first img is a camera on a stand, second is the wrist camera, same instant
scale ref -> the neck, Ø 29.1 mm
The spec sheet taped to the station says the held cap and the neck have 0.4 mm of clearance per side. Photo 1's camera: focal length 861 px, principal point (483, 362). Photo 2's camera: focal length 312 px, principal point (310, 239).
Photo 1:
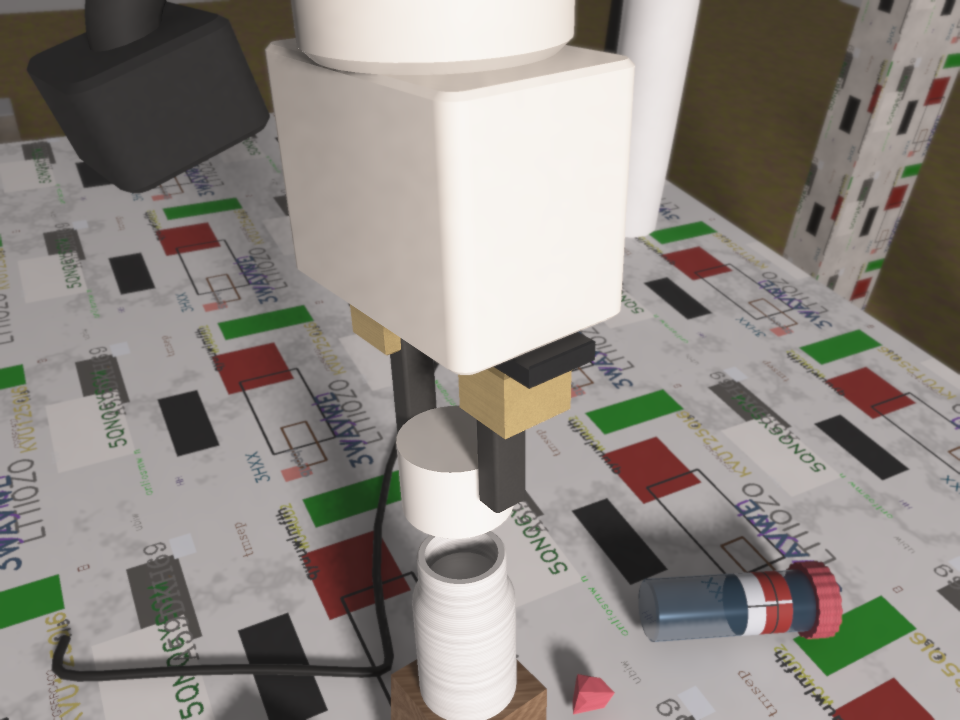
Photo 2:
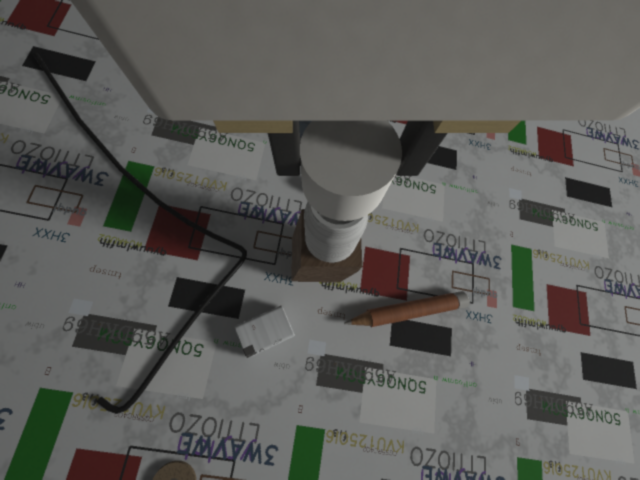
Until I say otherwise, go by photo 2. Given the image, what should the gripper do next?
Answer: It's lined up and straight, so guide it straight on.
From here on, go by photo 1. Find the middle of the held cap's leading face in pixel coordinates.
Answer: (458, 501)
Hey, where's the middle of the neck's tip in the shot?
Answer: (461, 552)
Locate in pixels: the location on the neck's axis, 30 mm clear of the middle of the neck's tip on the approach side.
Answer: (457, 478)
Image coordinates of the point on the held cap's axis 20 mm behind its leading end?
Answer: (455, 448)
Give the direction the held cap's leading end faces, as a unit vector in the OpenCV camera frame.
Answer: [0.03, 0.87, 0.50]
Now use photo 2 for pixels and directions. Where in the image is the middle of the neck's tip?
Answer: (339, 201)
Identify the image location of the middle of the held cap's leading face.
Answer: (343, 181)
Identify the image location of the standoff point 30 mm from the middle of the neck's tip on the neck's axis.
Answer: (345, 170)
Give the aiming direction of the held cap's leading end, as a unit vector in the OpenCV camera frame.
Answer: [0.00, 0.28, 0.96]
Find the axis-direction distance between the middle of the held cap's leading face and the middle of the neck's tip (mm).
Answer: 21.2 mm
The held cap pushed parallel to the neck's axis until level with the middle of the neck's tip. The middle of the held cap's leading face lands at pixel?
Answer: (339, 201)
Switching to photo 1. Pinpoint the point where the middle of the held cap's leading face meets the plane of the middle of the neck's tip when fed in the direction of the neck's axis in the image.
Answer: (460, 553)
